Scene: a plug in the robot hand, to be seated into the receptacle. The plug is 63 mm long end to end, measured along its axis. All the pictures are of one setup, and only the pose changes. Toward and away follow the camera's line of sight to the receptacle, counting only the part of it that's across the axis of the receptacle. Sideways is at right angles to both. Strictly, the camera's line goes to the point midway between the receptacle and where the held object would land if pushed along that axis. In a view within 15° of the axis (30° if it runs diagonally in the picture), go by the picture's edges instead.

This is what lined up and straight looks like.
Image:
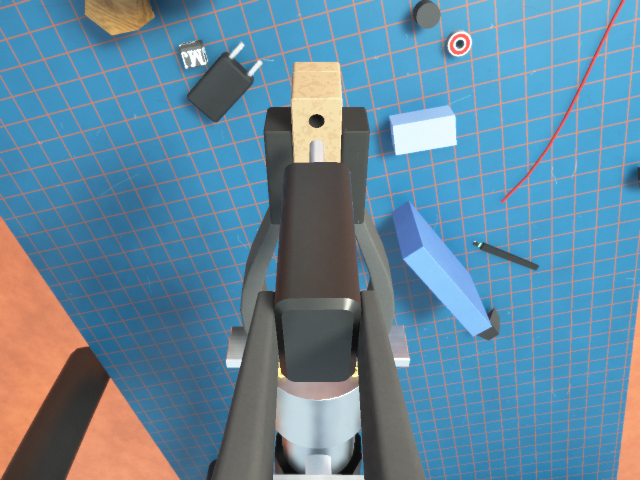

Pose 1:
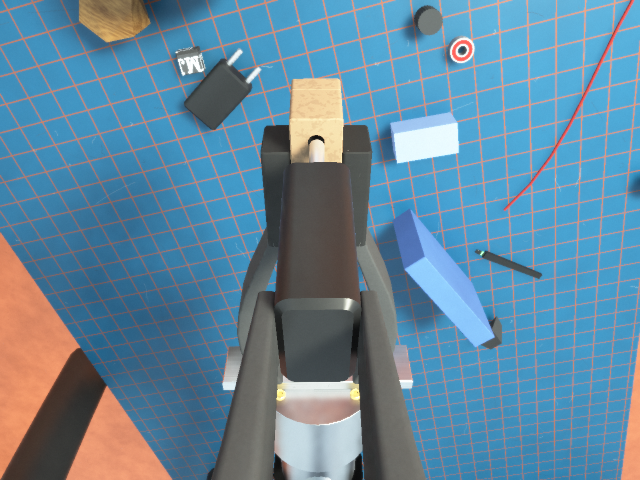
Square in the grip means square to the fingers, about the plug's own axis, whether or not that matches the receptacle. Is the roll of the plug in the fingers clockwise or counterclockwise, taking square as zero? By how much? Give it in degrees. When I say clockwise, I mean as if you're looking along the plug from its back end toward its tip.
0.0°
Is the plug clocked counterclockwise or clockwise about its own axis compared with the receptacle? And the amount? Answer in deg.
0.0°
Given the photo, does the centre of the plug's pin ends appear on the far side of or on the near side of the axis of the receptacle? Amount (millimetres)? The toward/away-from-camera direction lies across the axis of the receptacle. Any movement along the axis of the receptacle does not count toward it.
0 mm
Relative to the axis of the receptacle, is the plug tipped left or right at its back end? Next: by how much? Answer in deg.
Left, 0.1°
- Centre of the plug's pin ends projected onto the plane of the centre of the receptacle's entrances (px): (316, 167)
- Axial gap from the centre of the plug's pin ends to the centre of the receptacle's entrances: 1 mm

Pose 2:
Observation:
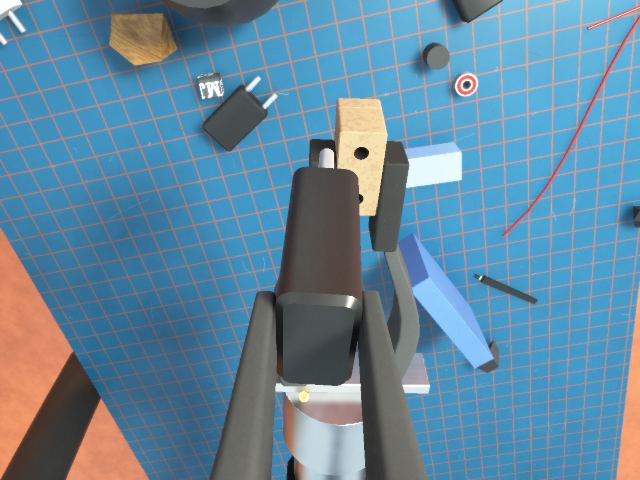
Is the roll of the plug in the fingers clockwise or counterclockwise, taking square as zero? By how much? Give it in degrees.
Clockwise, 2.9°
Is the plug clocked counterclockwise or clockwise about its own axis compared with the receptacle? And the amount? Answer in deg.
Clockwise, 0.8°
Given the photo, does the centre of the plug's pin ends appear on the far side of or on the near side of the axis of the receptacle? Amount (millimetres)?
Near side, 10 mm
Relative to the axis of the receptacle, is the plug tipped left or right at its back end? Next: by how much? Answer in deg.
Left, 2.7°
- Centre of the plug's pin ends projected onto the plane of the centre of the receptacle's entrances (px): (324, 155)
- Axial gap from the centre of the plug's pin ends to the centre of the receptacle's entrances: 14 mm

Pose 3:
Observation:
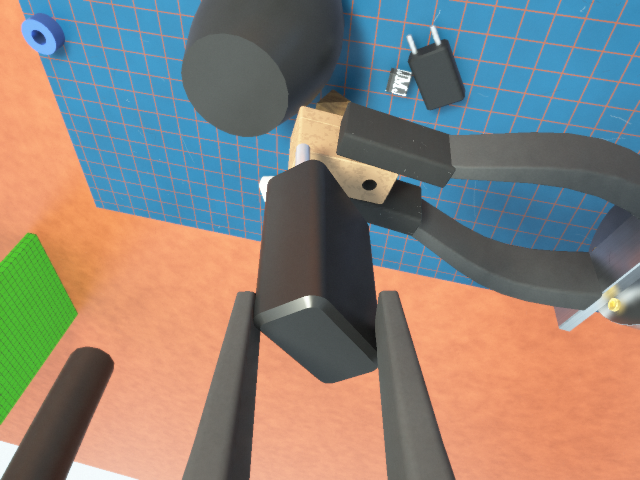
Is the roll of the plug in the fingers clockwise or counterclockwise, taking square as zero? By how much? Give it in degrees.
Counterclockwise, 30.5°
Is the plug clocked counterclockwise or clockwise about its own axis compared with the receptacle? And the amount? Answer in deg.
Clockwise, 43.1°
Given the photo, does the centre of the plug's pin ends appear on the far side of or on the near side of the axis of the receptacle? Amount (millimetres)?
Near side, 10 mm
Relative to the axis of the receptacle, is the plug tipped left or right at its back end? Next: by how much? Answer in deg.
Right, 1.2°
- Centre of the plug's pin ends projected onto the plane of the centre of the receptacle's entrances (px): (319, 155)
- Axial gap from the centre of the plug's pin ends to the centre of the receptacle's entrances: 7 mm

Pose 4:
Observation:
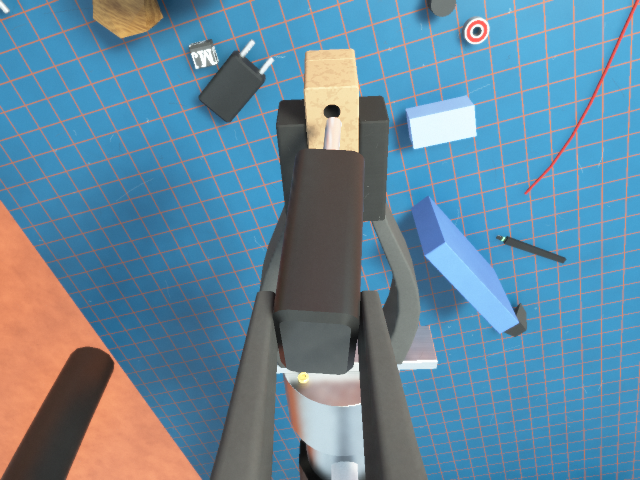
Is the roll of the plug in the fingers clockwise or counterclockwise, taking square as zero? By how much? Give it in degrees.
Counterclockwise, 0.4°
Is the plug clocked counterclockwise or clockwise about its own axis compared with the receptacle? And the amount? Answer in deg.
Clockwise, 2.7°
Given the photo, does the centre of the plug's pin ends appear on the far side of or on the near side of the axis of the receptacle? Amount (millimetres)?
Near side, 2 mm
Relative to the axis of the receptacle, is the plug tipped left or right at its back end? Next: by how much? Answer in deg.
Left, 5.2°
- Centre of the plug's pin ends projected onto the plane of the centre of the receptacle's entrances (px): (332, 133)
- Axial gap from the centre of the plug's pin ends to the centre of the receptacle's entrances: 6 mm

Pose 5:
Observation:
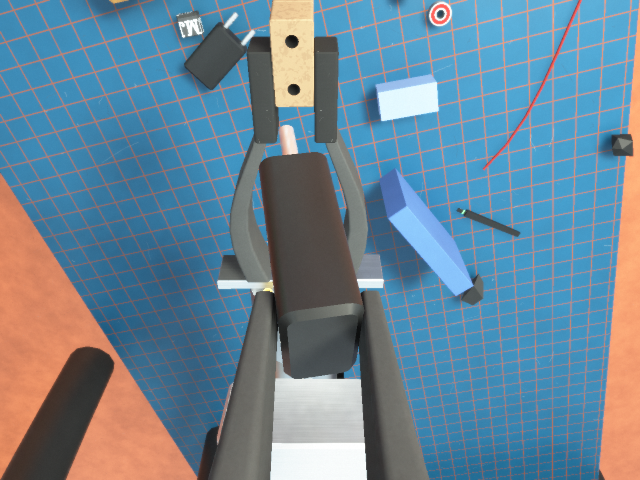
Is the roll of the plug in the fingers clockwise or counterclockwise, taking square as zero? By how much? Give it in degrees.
Clockwise, 0.5°
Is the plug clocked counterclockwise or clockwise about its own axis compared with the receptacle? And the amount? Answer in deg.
0.0°
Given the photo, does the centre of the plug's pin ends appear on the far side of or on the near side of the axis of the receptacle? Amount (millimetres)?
0 mm
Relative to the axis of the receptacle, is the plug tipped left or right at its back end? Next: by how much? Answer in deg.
Right, 9.5°
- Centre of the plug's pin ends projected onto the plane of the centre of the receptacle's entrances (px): (292, 66)
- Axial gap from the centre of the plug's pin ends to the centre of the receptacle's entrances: 56 mm

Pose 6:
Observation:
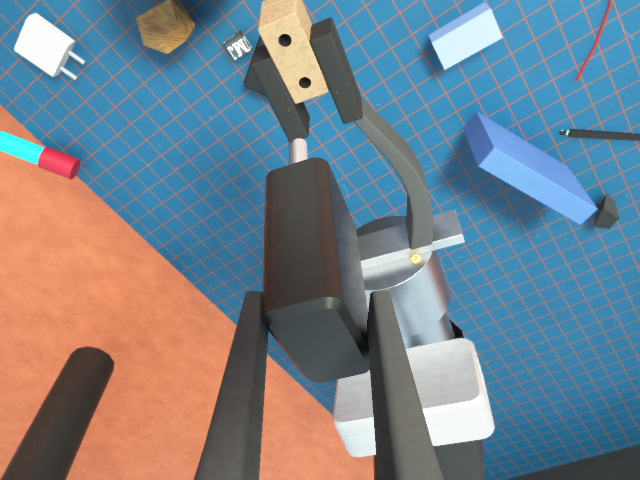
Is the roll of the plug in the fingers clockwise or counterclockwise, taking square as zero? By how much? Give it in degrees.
Counterclockwise, 19.2°
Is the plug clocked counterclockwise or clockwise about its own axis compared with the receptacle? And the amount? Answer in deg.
Clockwise, 2.8°
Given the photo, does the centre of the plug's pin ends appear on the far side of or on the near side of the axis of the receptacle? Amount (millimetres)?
Far side, 1 mm
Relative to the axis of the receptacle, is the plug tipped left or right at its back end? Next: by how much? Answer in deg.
Right, 2.0°
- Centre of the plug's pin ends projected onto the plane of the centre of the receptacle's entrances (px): (309, 64)
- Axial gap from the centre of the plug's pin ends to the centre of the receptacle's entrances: 62 mm

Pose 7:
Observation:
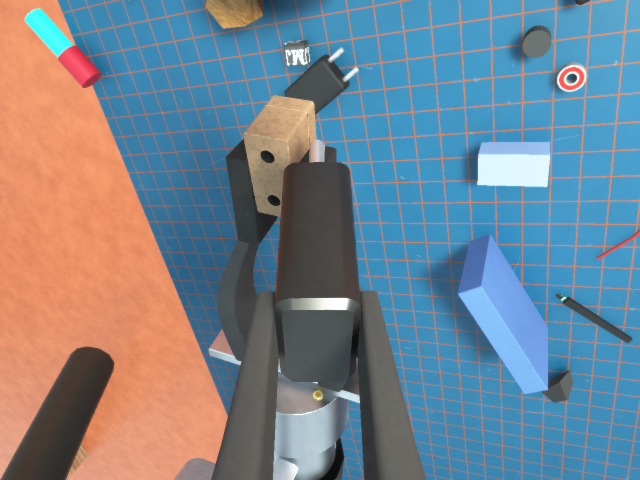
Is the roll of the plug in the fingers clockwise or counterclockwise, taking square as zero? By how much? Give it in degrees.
0.0°
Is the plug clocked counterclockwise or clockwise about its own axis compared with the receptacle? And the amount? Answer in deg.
Clockwise, 2.5°
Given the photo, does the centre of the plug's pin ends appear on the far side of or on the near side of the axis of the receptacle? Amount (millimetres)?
Near side, 18 mm
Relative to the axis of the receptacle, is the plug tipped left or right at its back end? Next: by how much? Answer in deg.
Right, 17.4°
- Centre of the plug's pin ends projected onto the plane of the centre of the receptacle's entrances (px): (320, 164)
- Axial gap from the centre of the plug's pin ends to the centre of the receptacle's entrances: 3 mm
